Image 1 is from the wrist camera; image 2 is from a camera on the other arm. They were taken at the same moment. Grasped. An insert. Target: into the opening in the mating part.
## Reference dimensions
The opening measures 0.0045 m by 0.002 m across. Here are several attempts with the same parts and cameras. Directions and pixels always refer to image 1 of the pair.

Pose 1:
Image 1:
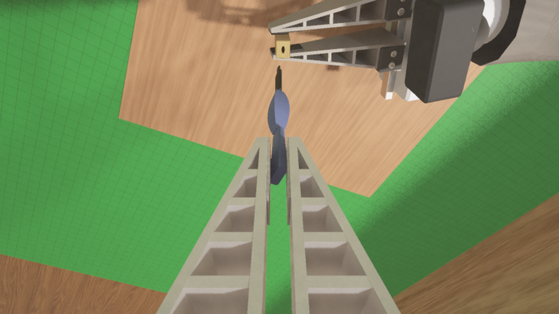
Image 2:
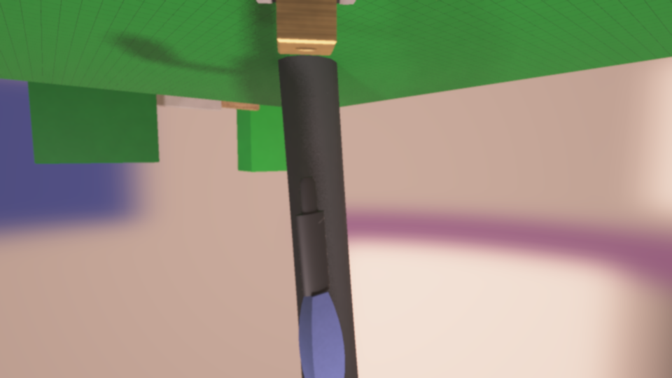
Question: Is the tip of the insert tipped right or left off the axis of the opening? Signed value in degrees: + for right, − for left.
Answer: 3
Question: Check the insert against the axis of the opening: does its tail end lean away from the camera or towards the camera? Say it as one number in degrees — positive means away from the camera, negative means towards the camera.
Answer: 4
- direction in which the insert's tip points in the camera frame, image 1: [0.00, -0.68, 0.73]

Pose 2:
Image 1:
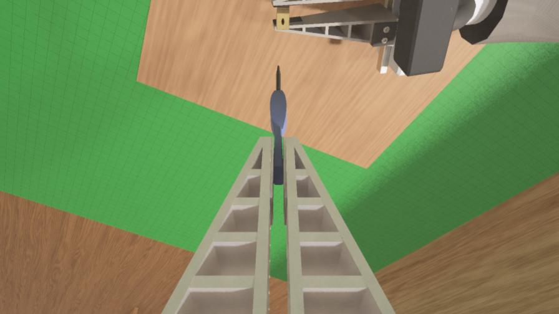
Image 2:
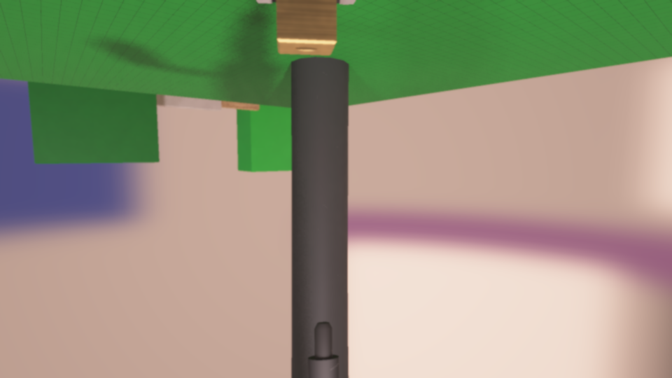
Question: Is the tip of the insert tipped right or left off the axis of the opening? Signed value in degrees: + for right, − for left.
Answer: -1
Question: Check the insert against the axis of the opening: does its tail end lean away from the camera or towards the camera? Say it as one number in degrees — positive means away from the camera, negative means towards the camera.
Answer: 0
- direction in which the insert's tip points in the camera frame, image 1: [0.00, -0.68, 0.73]

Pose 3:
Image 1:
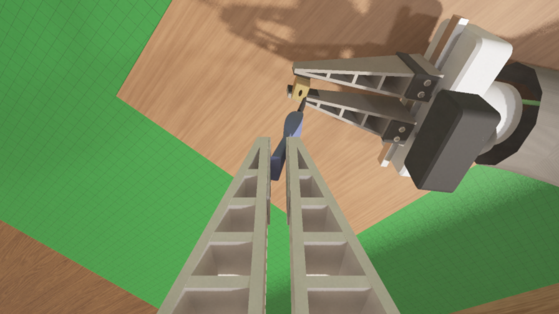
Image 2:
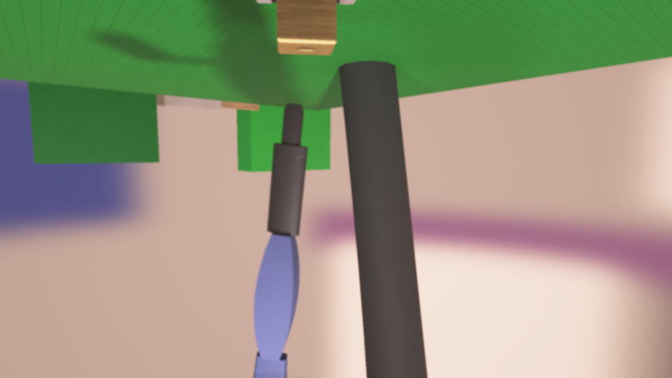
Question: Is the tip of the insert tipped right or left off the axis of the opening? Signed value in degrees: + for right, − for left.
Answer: 7
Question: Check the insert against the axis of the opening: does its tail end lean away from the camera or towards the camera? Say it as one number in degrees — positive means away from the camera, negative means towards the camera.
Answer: -8
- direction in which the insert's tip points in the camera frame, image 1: [0.21, -0.46, 0.87]

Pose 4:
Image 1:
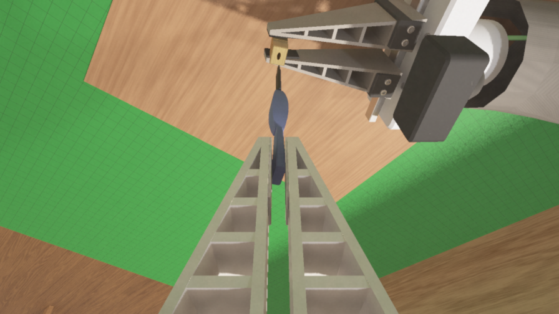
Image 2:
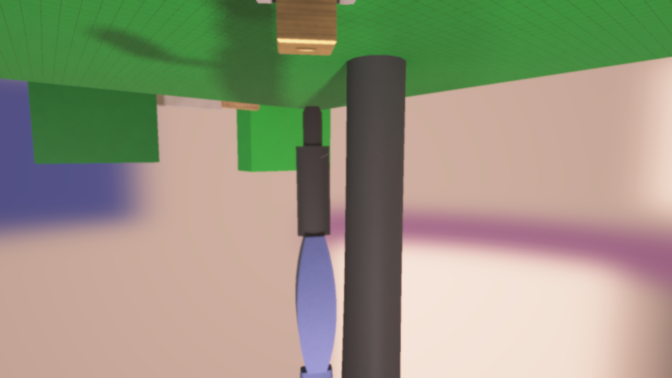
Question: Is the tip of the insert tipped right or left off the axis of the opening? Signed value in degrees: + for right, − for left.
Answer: 0
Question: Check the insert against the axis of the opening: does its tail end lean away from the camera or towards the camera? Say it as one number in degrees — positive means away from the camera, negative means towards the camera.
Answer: 0
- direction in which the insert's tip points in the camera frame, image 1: [0.00, -0.68, 0.73]

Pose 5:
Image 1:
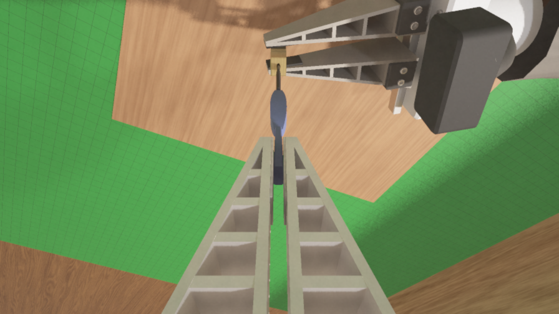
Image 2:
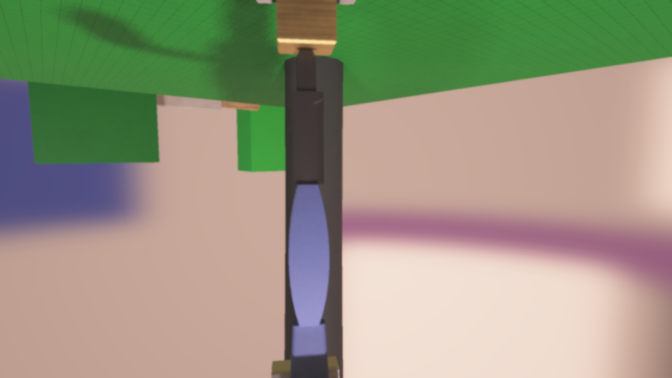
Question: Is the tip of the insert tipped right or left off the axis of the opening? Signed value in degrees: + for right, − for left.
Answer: 0
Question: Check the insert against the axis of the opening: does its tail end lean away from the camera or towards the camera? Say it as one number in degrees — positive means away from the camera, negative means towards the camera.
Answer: 0
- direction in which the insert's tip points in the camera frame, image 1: [0.00, -0.68, 0.73]

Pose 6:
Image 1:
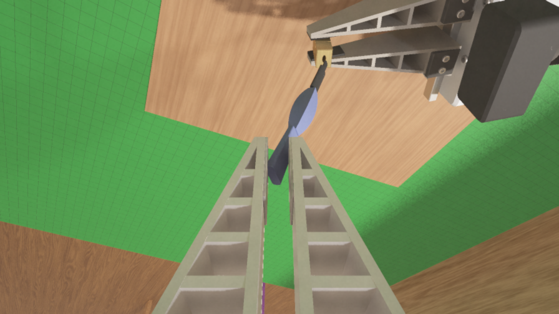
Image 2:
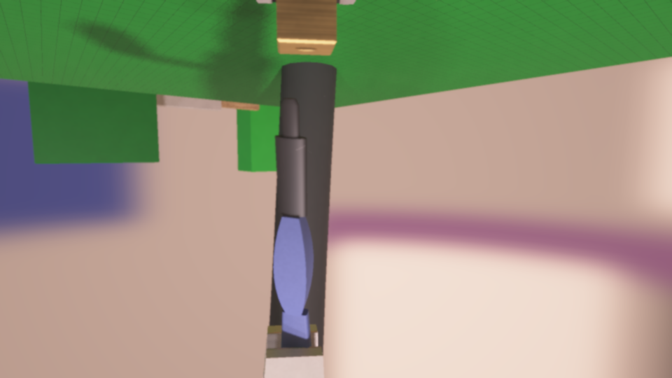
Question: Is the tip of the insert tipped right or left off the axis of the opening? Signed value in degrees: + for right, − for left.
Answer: 19
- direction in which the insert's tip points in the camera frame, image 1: [0.34, -0.69, 0.64]
